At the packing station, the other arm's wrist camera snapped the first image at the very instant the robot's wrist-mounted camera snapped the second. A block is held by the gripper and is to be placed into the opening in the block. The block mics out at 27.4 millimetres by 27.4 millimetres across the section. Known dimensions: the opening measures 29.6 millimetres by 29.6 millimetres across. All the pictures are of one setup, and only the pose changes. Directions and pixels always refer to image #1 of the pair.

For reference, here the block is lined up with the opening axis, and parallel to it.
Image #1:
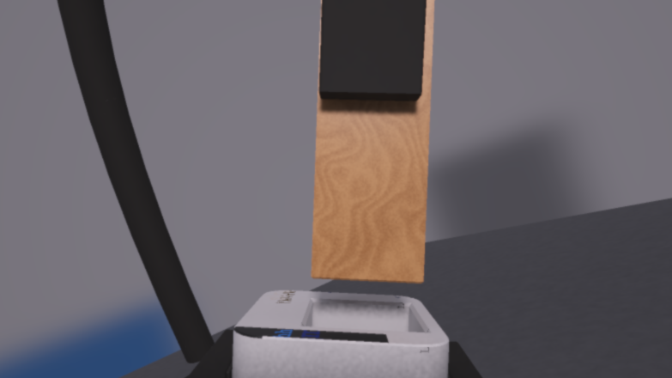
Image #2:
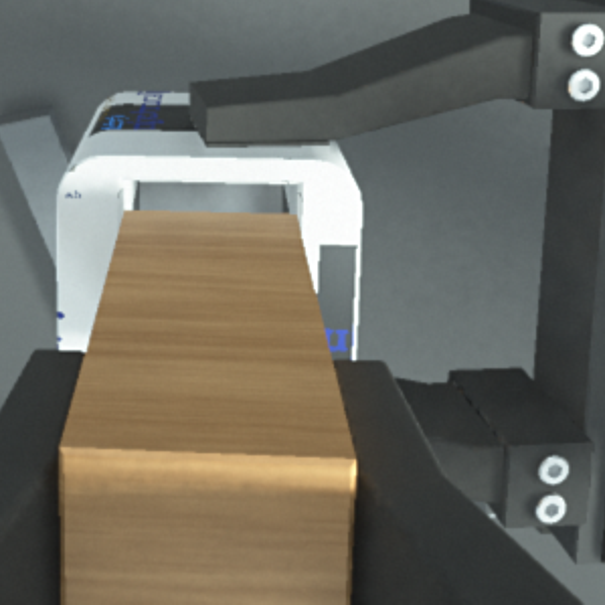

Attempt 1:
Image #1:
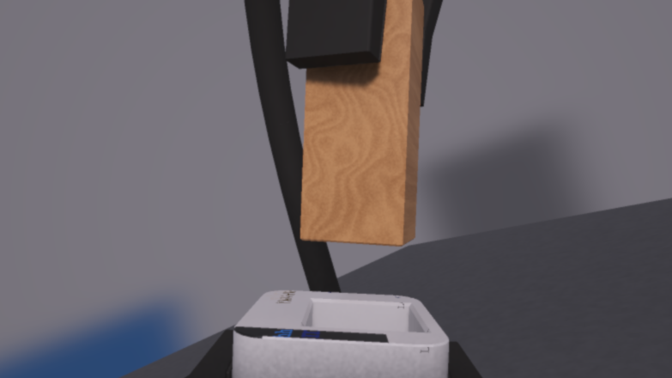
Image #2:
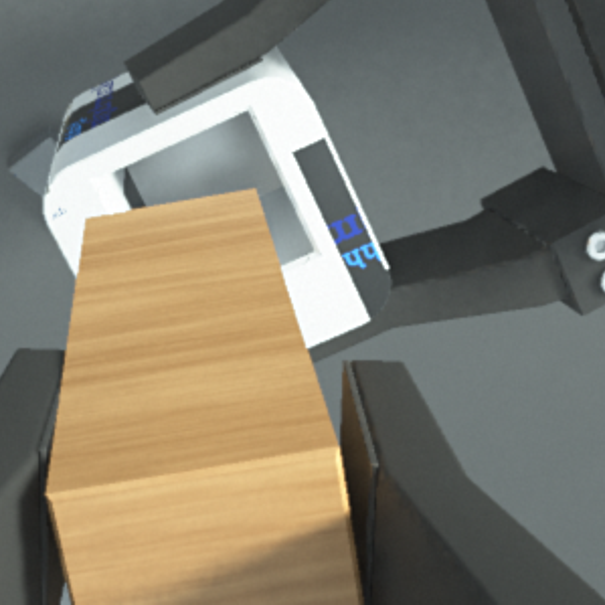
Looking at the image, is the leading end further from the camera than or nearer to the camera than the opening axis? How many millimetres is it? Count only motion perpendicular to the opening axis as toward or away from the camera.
Further, 5.7 mm
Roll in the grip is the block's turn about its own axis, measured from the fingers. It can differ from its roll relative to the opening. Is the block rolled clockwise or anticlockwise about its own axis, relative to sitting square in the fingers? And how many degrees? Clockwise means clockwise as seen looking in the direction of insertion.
Anticlockwise, 10°

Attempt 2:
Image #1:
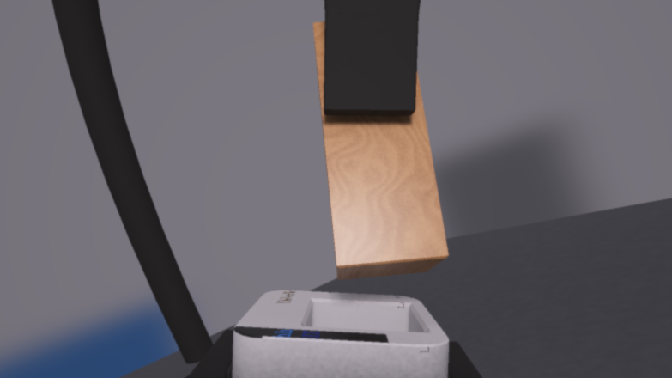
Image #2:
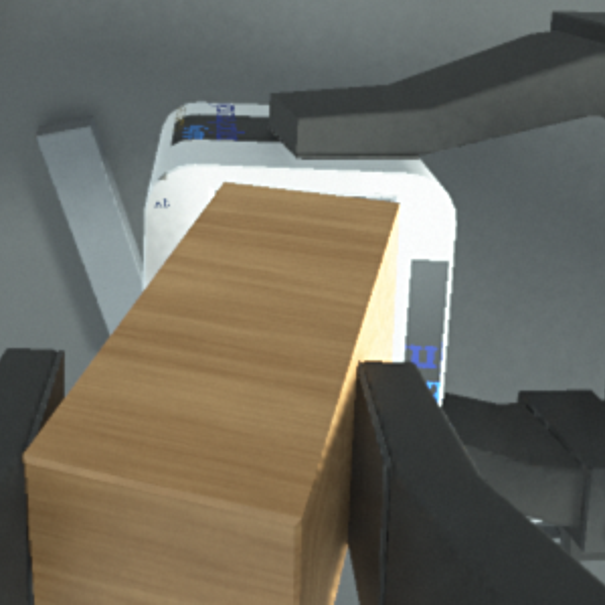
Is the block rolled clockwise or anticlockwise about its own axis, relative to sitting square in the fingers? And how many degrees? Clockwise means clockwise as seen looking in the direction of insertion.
Anticlockwise, 1°

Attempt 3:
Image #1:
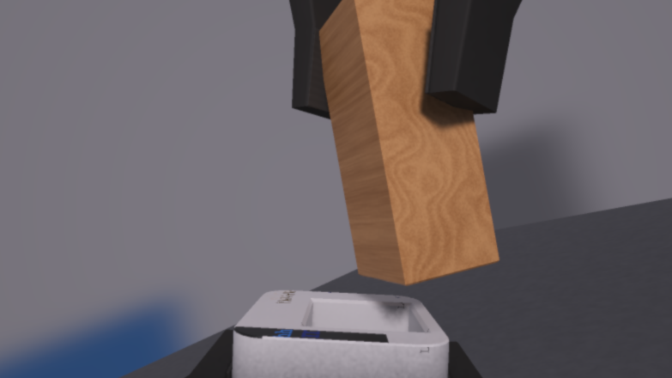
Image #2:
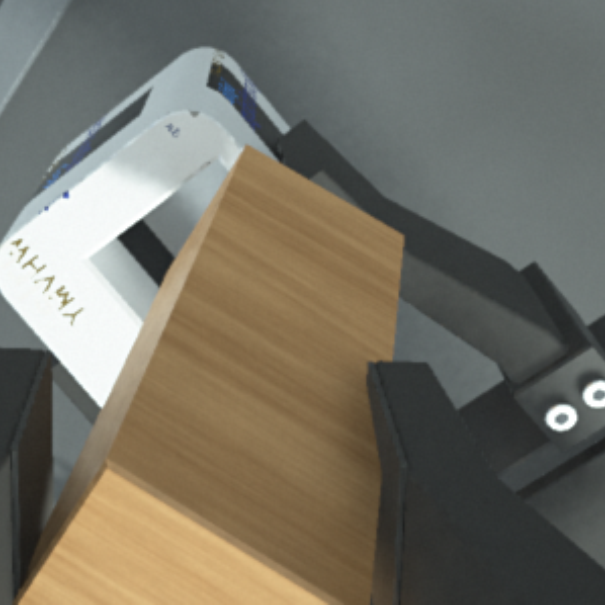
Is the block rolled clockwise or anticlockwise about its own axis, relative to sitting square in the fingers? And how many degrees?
Clockwise, 27°

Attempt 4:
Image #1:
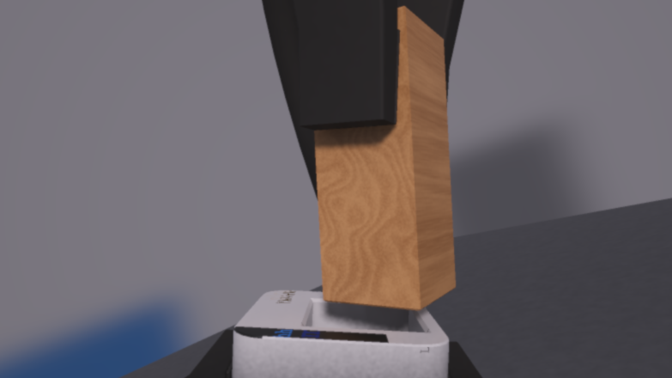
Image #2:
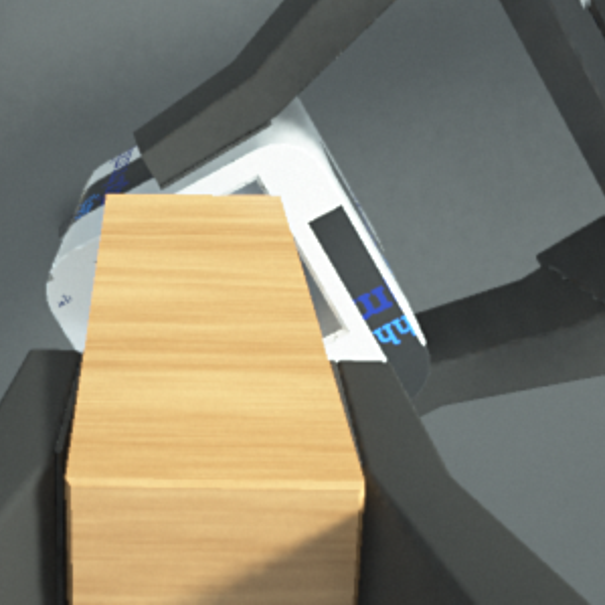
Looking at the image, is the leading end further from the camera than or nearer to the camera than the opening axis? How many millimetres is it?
Further, 1.7 mm
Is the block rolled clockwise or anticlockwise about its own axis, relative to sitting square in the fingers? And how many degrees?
0°
